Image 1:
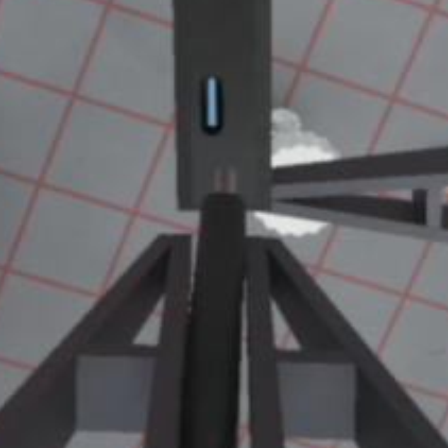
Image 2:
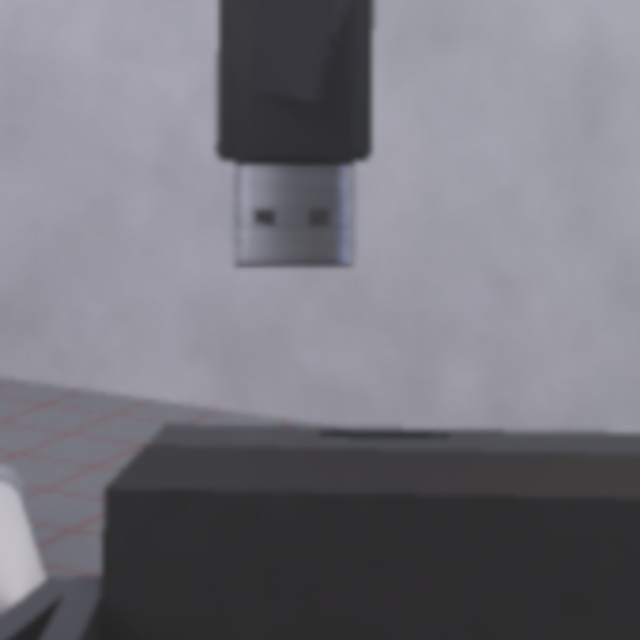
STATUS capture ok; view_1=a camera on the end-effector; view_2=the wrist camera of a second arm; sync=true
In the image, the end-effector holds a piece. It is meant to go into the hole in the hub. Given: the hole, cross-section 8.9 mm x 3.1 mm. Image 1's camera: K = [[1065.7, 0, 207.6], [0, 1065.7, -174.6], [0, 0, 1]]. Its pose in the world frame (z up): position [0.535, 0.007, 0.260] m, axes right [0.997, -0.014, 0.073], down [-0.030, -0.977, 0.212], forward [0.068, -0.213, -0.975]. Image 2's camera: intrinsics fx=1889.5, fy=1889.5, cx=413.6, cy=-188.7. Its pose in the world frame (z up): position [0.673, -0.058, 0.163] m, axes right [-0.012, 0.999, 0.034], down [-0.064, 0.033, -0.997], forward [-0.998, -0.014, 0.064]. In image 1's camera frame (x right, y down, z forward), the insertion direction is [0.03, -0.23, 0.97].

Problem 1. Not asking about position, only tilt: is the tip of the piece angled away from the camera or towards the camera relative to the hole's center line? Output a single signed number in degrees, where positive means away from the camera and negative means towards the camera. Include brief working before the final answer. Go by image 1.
If it were straight, the piece would be seen about 33° from end-on
It's seen about 33° from end-on
Its rear end leans 33 - 33 = 0°
Answer: 0
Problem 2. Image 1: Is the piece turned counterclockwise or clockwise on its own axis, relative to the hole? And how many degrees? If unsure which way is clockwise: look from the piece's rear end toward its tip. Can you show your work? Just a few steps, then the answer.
Across its tip, its midline runs from (215, 194) to (235, 195)
Matched to the hole, that would run from (215, 194) to (235, 194)
So it's rolled about 2° clockwise
Answer: 2 deg clockwise
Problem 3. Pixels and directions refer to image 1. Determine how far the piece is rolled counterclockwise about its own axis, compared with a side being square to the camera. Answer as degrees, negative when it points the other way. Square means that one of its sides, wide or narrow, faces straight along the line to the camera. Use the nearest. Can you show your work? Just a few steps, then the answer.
Across its tip, its midline runs from (215, 194) to (235, 195)
Square to the camera, that would run from (215, 193) to (235, 195)
So it's rolled about 2° counterclockwise
Answer: 2
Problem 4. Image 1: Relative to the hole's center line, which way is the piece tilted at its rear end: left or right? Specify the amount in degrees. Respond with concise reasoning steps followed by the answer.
Tip at (225, 194)
30 mm back along its center line: (213, 374)
If it were straight, that would be at (222, 370)
The difference has a component of 8.7 px left
At about 10.29 px/mm, that's 8.7 / 10.29 = 0.8 mm
Its rear end leans asin(0.8 / 30) = 2° that way, so its tip points right
Answer: 2 deg left
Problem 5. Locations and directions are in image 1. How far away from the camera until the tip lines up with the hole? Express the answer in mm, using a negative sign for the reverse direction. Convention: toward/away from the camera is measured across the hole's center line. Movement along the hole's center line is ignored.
-6.2
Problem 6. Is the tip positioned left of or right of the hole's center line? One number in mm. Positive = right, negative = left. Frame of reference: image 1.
2.2
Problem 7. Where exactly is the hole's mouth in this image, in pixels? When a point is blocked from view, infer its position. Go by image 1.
(211, 105)
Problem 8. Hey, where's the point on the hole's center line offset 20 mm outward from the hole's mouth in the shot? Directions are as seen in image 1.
(207, 190)
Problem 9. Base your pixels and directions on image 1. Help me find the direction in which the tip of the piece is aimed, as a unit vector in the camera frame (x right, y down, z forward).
[0.06, -0.25, 0.97]
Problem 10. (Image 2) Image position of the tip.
(293, 267)
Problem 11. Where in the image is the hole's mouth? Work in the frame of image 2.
(384, 434)
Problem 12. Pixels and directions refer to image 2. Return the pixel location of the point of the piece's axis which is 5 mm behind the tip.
(294, 191)
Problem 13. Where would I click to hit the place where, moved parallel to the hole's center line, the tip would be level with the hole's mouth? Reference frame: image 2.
(288, 437)
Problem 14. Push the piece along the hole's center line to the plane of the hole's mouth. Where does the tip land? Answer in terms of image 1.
(226, 148)
